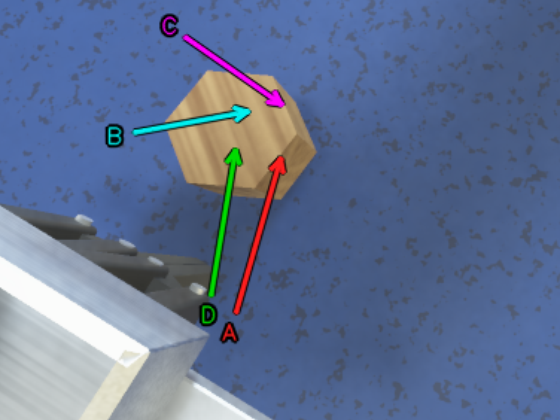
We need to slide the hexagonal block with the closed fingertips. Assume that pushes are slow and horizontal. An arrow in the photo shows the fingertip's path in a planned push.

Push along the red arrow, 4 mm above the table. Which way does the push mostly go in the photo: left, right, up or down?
up

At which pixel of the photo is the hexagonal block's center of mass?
(245, 138)

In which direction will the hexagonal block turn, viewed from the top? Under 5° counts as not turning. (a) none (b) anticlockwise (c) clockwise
b
